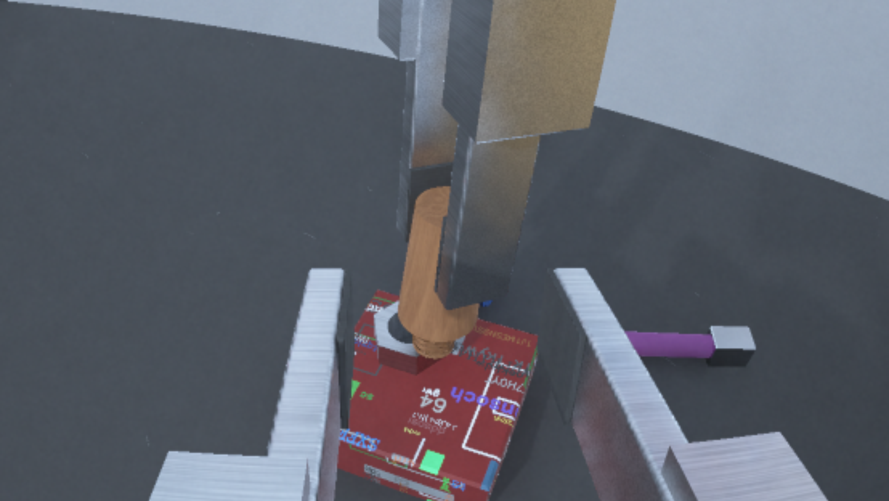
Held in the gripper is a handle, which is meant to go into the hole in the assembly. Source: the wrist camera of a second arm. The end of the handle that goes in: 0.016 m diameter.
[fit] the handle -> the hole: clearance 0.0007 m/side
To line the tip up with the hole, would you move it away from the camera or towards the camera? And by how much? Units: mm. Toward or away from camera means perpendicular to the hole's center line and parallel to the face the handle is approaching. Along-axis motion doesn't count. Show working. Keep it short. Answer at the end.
Tip at (433, 343), hole at (410, 326)
Gap along the axis ≈ 0.7 mm
Pushed straight in, it lands at (433, 344)
Its miss has a component of 17.8 px towards the camera
Scale that way ≈ 2.06 px/mm
Offset = 17.8 / 2.06 = 8.6 mm
Final answer: Away, 8.6 mm

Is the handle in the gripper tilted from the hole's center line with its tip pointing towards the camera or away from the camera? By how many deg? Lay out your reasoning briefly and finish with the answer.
If it were straight, the handle would be seen about 39° from end-on
It's seen about 42° from end-on
Its tail end leans 42 - 39 = 3° away from the camera, so its tip points towards the camera
Final answer: Towards, 3°

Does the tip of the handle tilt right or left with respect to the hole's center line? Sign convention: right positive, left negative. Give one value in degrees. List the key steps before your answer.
Tip at (433, 343)
20 mm back along its center line: (438, 304)
If it were straight, that would be at (435, 306)
The difference has a component of 3.4 px right
At about 2.91 px/mm, that's 3.4 / 2.91 = 1.2 mm
Its tail end leans asin(1.2 / 20) = 3° that way, so its tip points left
Final answer: -3

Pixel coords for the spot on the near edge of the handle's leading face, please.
(433, 358)

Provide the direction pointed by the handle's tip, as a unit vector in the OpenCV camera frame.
[-0.04, 0.77, 0.63]

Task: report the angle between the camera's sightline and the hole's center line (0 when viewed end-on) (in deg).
41°

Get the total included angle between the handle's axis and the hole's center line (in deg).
4°
